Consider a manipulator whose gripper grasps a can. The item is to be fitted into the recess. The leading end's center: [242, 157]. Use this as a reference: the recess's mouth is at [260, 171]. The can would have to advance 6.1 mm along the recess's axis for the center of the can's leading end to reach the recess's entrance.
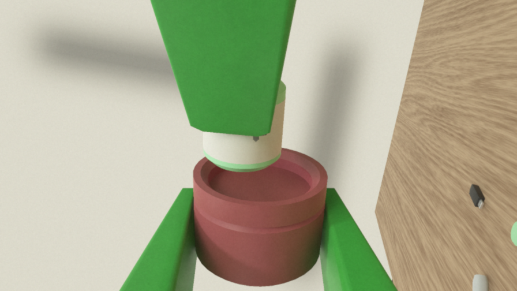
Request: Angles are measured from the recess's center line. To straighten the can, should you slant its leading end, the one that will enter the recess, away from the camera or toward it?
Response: toward
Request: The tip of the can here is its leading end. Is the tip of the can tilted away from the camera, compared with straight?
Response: Yes
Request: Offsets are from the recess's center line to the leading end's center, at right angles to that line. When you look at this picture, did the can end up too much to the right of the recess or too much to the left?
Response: left
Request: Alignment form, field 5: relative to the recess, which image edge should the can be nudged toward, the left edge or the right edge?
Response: Right edge
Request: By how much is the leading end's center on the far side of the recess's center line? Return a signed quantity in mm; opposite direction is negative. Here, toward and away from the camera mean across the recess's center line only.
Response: -4.0
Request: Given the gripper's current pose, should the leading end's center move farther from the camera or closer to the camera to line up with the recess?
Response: Farther
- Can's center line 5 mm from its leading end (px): [242, 140]
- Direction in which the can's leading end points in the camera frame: [-0.05, 0.90, 0.43]
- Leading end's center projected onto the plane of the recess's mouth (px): [241, 177]
